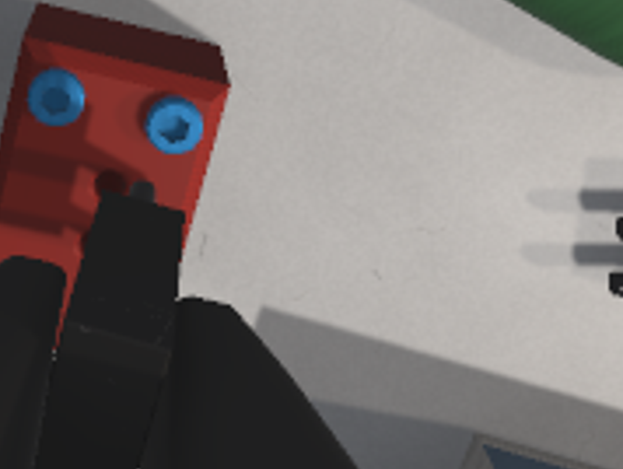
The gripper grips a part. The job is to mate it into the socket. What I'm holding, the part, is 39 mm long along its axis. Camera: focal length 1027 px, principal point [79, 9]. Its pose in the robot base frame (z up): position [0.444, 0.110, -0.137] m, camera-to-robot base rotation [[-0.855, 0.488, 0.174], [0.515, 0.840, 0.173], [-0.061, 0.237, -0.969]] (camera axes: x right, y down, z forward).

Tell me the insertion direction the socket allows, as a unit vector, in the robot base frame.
[0.00, 0.00, -1.00]
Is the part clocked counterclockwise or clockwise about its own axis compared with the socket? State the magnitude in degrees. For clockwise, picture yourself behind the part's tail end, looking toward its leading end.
counterclockwise, 0.2°
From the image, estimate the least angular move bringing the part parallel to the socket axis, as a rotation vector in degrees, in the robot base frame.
[-3, -3, 0]
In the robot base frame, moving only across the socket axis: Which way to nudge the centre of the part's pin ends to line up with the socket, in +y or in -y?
-y
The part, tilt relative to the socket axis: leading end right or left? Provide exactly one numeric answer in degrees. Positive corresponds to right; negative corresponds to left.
4.5
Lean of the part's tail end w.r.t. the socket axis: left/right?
left
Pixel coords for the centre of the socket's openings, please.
[101, 217]
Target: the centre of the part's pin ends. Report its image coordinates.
[135, 222]
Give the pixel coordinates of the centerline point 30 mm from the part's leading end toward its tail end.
[106, 362]
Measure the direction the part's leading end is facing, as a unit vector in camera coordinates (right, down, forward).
[0.14, -0.22, 0.97]
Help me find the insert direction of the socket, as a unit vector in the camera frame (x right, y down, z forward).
[0.06, -0.24, 0.97]
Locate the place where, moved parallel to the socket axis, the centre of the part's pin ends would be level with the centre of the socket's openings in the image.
[135, 217]
